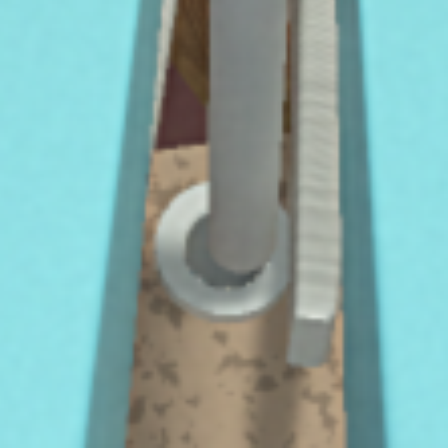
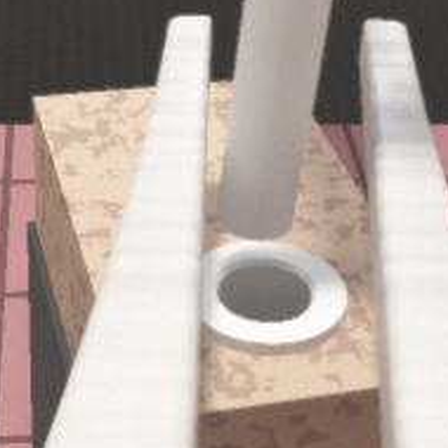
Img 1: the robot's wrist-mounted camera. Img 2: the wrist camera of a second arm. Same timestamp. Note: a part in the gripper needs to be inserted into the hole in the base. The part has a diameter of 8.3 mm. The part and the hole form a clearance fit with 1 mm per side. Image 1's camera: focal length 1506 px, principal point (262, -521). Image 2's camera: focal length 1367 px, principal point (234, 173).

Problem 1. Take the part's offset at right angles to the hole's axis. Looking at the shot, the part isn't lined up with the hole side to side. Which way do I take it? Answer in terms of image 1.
Left
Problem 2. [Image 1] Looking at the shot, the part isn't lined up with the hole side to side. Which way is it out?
Right
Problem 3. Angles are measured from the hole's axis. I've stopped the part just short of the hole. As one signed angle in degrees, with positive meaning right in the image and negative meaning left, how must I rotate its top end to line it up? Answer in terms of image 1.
3.2°
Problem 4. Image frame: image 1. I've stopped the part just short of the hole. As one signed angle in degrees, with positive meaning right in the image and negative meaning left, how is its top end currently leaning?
-3.2°
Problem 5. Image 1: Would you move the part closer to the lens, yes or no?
No
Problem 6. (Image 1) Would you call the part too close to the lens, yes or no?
Yes
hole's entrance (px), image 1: (226, 244)
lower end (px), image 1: (241, 238)
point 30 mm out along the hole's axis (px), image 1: (244, 87)
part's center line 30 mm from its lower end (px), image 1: (247, 74)
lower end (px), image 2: (254, 218)
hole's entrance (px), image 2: (265, 289)
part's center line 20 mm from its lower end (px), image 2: (279, 53)
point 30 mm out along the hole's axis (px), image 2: (288, 42)
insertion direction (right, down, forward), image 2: [-0.06, 0.84, 0.54]
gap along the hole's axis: 6.9 mm
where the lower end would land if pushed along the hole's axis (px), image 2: (249, 269)
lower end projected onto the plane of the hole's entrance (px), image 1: (237, 272)
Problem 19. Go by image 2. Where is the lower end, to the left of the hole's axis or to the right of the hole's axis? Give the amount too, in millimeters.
left, 1.9 mm
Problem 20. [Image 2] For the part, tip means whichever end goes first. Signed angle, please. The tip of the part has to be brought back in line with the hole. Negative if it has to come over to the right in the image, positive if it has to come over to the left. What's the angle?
-3.2°
